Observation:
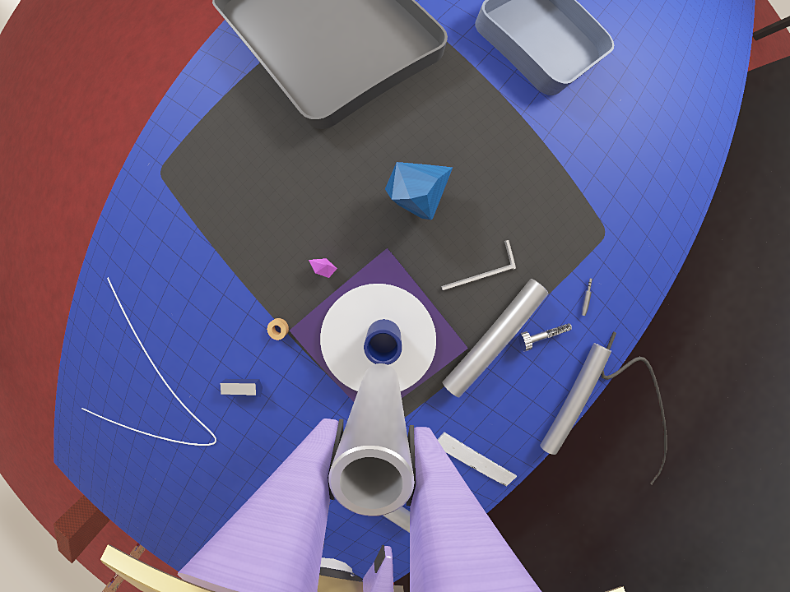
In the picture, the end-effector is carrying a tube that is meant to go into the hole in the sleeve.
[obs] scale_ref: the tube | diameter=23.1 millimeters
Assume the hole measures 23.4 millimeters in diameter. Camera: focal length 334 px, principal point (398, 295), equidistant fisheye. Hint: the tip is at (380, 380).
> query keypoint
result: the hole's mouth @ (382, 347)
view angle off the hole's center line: 18°
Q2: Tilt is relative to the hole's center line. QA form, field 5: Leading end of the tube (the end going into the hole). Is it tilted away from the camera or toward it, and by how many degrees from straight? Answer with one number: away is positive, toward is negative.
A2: 11°
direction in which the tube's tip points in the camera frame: [-0.03, 0.04, 1.00]
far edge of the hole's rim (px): (381, 361)
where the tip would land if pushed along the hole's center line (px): (382, 353)
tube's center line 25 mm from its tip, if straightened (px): (379, 398)
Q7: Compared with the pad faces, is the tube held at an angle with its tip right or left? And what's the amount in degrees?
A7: 0°
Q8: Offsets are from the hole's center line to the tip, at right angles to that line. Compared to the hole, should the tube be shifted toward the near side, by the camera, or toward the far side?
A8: Toward the near side, 4.8 mm.
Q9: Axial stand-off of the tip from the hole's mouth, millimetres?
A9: Can't tell exactly at this size: about 35 to 63 mm. A closer look would help.
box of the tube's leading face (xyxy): [363, 363, 398, 397]
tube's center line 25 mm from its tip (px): (379, 390)
